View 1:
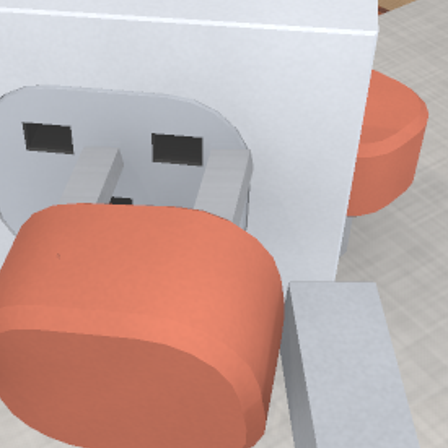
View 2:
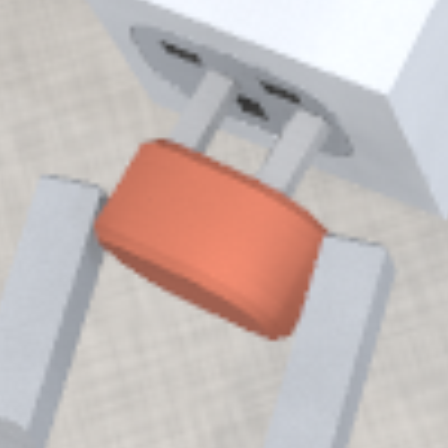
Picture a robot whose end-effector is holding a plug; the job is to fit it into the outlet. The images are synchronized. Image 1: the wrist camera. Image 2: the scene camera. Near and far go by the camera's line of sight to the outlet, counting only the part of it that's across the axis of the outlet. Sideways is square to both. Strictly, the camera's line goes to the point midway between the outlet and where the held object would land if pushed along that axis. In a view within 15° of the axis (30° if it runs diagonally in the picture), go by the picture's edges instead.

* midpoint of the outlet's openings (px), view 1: (115, 186)
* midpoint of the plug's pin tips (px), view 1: (177, 196)
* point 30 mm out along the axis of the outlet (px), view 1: (74, 318)
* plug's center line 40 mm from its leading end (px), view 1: (113, 394)
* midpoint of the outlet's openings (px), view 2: (242, 92)
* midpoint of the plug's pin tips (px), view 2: (289, 115)
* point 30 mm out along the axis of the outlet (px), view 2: (174, 220)
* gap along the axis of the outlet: 0.9 mm
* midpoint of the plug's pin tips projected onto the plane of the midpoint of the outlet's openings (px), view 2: (291, 111)
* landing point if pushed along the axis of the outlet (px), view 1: (178, 192)

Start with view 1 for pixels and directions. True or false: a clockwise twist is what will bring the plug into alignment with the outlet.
True

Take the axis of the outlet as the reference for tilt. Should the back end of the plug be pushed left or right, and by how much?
Right, 3°

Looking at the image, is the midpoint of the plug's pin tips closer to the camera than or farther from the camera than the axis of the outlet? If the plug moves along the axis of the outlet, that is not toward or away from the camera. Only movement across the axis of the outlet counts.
closer

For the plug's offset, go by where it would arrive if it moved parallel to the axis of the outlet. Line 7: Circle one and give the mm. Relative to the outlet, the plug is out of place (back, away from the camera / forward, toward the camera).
Forward, toward the camera, 2.5 mm

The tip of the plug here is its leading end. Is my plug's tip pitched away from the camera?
No.

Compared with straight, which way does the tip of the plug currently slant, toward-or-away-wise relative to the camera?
Toward the camera
